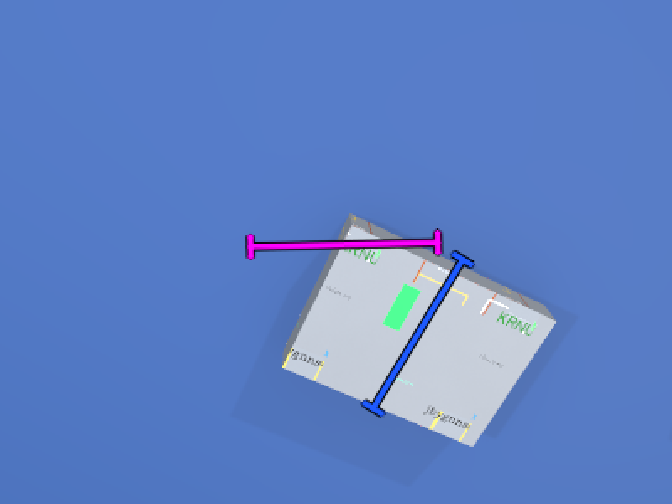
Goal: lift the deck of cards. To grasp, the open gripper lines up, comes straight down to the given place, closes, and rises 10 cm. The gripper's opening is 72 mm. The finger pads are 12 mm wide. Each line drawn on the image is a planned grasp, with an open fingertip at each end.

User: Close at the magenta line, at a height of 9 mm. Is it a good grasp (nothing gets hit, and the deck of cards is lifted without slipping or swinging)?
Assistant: No
